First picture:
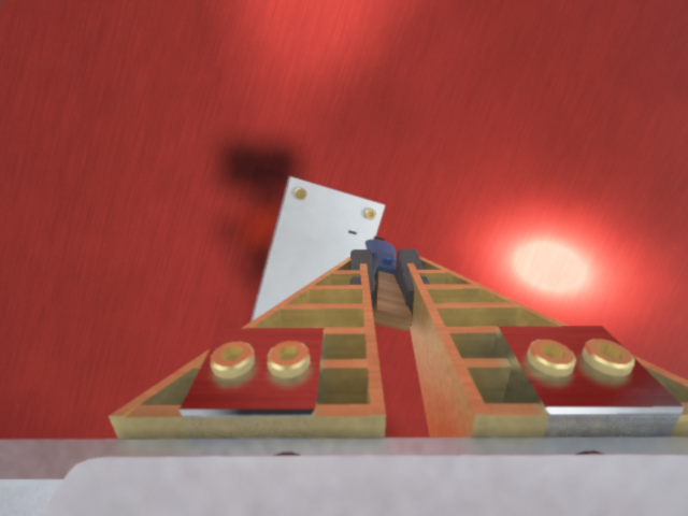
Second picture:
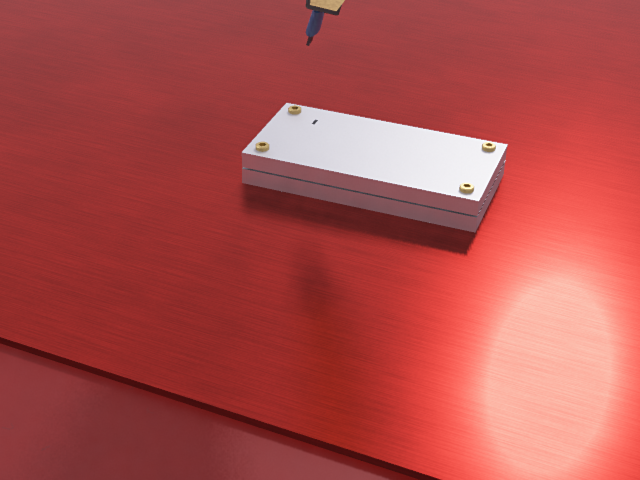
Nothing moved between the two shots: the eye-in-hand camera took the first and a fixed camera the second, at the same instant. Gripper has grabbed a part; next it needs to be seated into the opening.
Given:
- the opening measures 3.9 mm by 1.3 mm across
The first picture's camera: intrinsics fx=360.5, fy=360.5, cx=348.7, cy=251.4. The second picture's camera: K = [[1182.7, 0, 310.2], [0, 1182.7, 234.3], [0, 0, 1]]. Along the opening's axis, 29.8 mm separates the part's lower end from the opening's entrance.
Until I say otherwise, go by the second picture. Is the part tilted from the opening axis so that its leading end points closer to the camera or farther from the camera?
Farther

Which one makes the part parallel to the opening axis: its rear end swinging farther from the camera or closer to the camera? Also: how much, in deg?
Farther, 13.9°

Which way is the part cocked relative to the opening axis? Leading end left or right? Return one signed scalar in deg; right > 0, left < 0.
-12.6

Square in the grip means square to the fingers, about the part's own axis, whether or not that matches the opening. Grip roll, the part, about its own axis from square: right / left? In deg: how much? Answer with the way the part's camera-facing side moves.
Can't tell exactly from this view: somewhere between 25.0° left and 6.0° right. I'd look again from closer, or from another side.

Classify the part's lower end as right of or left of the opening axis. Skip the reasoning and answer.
Left

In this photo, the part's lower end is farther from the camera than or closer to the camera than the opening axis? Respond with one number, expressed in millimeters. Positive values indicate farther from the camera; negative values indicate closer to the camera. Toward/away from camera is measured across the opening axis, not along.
2.5

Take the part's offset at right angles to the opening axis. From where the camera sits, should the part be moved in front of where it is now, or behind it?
in front

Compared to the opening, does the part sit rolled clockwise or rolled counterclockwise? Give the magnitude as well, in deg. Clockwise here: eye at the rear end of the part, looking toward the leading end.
Unclear from this view: somewhere between 19.0° clockwise and 11.0° counterclockwise. I'd look again from closer, or from another side.
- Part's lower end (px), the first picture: [378, 238]
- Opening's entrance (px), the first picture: [352, 232]
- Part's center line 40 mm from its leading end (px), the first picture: [389, 301]
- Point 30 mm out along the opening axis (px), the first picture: [372, 246]
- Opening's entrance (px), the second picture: [314, 122]
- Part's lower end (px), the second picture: [309, 43]
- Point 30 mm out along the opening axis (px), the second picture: [316, 45]
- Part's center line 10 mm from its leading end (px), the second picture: [315, 20]
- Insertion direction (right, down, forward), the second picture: [-0.02, 0.84, 0.54]
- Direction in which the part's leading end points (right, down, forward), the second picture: [-0.24, 0.67, 0.71]
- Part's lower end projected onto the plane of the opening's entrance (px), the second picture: [307, 118]
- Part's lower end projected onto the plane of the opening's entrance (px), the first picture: [357, 225]
